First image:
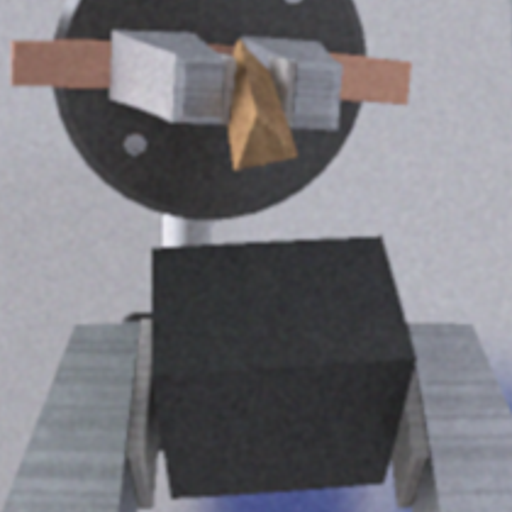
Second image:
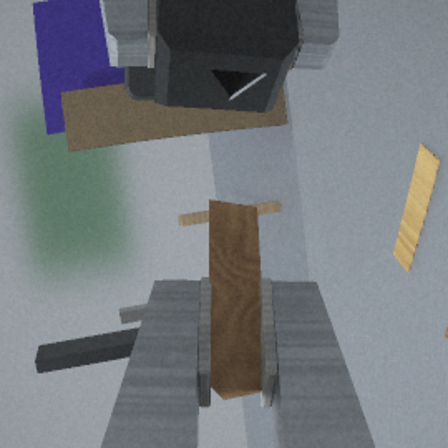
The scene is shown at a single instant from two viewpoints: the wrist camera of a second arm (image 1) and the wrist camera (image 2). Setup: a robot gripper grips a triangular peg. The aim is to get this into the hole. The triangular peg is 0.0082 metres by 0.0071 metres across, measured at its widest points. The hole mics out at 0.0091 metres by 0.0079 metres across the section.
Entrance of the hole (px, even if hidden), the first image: [284, 303]
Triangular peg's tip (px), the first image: [263, 147]
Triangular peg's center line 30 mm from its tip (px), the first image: [245, 66]
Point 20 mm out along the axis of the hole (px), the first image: [267, 190]
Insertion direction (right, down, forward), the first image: [0.08, 0.76, -0.65]
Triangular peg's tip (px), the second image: [228, 210]
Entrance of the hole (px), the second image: [234, 81]
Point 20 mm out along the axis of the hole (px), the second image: [236, 185]
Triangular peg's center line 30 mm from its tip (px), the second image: [233, 392]
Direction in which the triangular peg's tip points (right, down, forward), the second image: [-0.02, -0.91, 0.42]
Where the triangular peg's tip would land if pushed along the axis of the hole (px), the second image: [228, 98]
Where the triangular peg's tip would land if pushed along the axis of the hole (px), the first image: [282, 268]
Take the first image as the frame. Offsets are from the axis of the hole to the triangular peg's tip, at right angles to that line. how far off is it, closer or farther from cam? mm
closer, 5 mm
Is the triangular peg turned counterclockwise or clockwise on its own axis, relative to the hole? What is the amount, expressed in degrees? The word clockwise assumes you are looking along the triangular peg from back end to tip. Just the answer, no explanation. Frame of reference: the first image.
Clockwise, 10°
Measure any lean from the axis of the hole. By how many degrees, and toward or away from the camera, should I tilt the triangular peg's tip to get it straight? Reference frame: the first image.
9 degrees, away from the camera.
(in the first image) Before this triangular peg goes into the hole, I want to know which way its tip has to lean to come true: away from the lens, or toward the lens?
Away from the lens
